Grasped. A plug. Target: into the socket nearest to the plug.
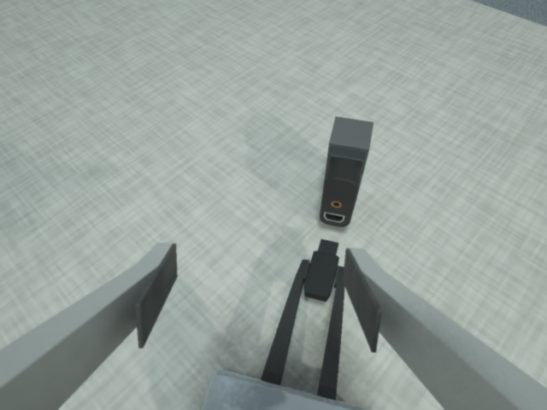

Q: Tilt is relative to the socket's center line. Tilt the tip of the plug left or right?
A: Left
